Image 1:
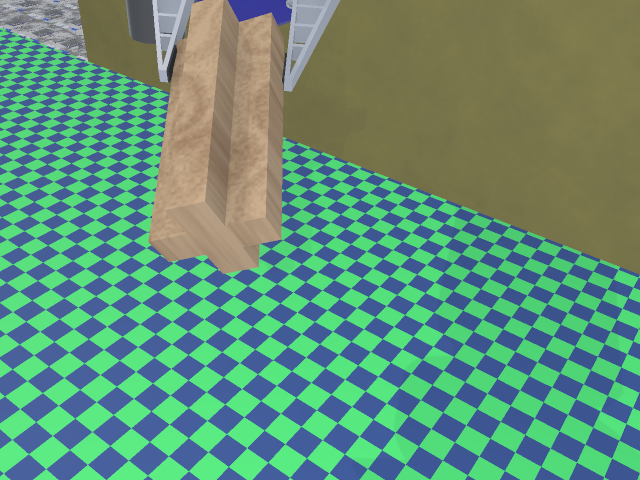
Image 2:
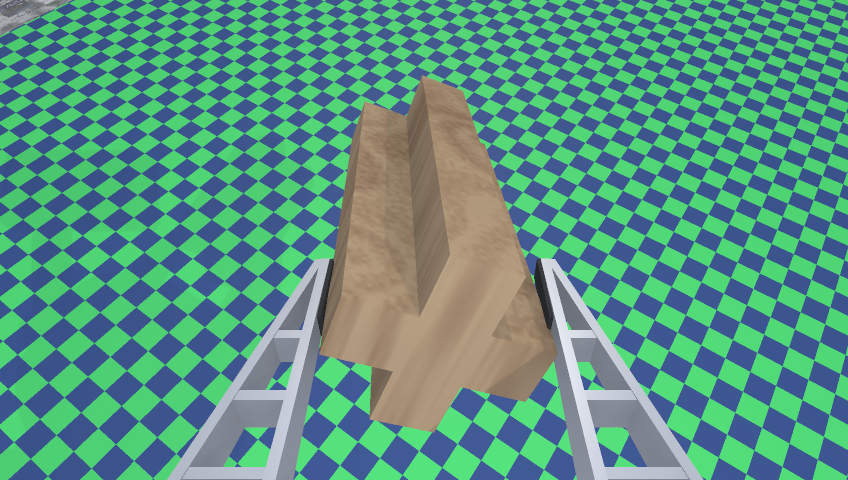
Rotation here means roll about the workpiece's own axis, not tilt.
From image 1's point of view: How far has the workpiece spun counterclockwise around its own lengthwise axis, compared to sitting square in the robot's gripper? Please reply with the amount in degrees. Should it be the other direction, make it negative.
22
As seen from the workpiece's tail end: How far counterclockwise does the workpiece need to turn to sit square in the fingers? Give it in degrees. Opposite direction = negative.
22
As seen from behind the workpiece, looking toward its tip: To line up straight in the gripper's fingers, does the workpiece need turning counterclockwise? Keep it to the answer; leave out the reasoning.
Yes
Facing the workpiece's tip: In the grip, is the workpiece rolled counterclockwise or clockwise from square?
Counterclockwise
